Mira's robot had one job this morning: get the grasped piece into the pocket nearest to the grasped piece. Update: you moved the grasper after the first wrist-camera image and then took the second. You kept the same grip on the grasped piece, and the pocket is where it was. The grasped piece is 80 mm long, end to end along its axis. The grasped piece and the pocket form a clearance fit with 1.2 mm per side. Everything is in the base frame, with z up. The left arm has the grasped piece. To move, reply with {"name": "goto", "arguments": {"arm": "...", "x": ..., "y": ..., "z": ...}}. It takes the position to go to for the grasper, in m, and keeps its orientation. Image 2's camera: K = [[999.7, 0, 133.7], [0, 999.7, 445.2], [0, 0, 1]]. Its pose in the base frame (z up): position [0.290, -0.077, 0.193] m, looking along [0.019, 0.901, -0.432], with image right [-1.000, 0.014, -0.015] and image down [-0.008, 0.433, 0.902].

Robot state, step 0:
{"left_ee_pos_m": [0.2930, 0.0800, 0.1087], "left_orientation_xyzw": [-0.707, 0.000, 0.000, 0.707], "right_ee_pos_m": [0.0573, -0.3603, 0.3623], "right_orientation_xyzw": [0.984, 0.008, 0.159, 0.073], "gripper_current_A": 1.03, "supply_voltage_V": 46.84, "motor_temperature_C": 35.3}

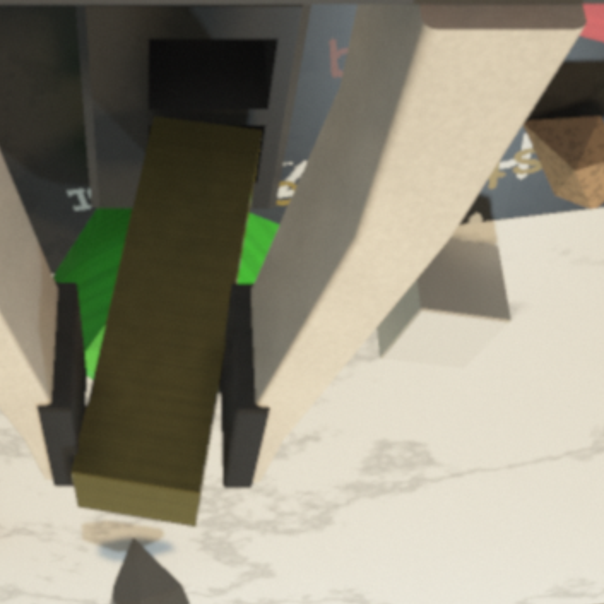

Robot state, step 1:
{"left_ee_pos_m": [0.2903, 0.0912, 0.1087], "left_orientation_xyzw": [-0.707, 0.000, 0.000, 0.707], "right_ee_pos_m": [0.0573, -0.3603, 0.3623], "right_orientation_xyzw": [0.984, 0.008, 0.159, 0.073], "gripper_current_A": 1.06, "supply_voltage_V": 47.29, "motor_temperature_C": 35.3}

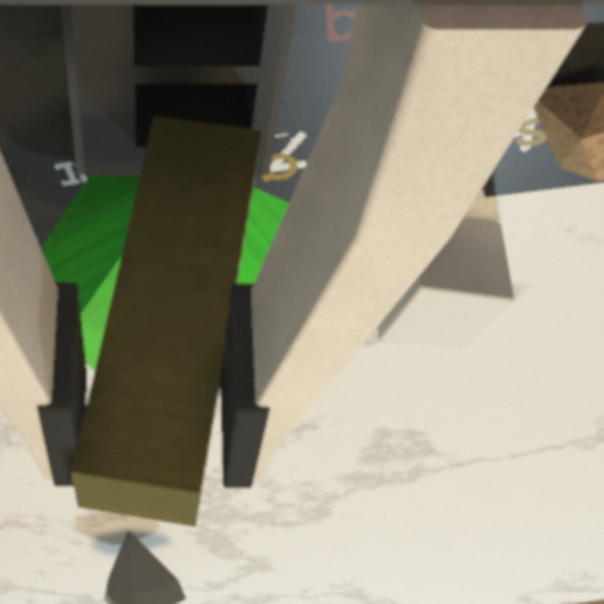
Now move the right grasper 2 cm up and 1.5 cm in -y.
{"name": "goto", "arguments": {"arm": "right", "x": 0.0573, "y": -0.3753, "z": 0.3823}}
